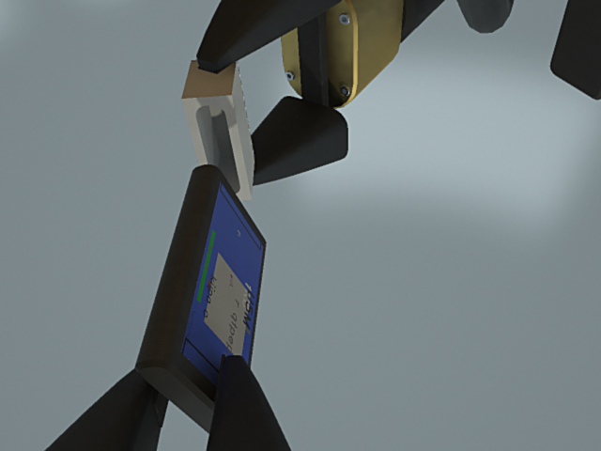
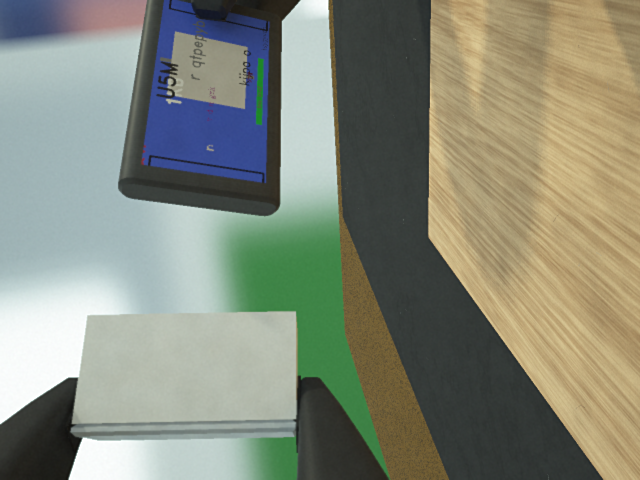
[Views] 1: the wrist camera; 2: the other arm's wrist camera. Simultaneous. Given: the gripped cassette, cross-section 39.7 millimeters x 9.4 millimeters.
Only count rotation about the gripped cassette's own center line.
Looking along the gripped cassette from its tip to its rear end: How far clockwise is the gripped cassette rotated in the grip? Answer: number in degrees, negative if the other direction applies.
20

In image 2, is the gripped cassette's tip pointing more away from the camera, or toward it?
toward

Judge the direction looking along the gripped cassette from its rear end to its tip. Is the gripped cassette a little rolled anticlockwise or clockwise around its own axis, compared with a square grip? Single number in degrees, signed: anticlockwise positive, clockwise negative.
20

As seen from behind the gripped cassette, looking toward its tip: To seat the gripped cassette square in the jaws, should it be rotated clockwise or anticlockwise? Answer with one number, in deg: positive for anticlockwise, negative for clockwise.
-20

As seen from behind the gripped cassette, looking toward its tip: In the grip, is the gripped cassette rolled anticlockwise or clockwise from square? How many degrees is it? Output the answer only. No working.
anticlockwise, 20°
